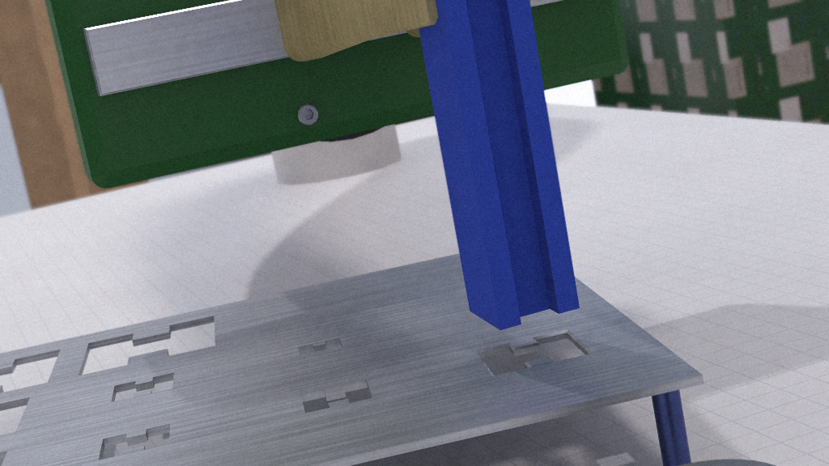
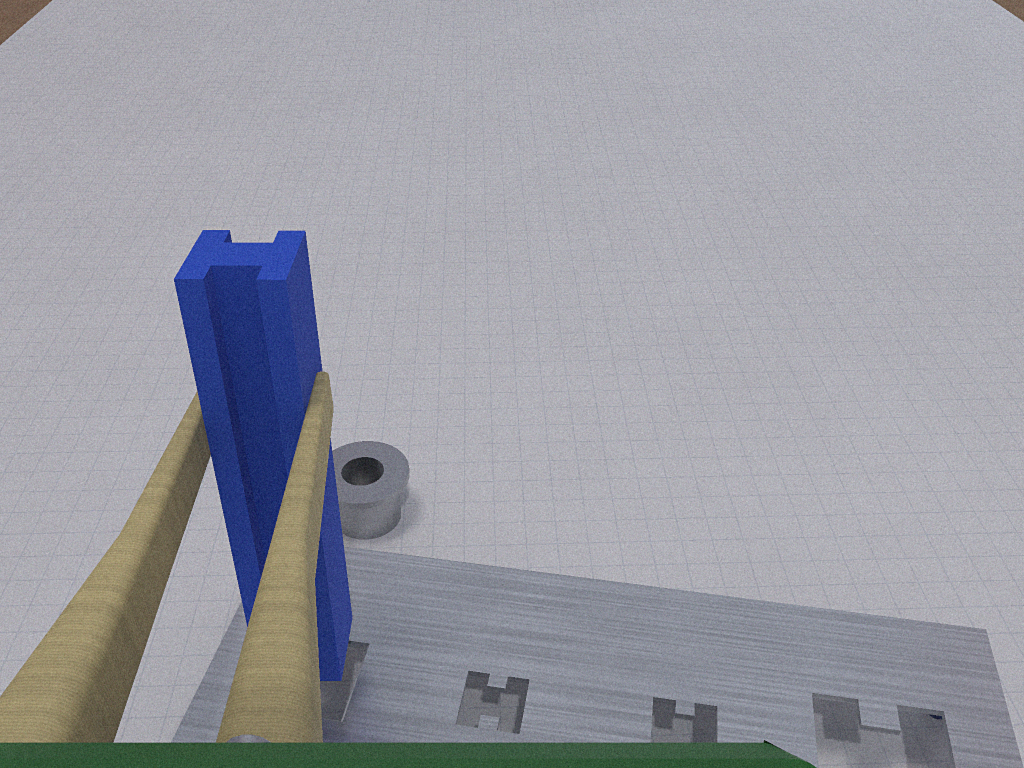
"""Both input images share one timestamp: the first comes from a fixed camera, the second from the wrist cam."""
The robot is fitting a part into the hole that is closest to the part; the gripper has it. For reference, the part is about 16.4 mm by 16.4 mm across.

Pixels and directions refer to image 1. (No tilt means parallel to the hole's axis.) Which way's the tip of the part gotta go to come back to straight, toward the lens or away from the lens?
Toward
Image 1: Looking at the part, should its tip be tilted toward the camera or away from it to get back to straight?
toward
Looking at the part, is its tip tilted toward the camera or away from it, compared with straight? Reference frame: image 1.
away
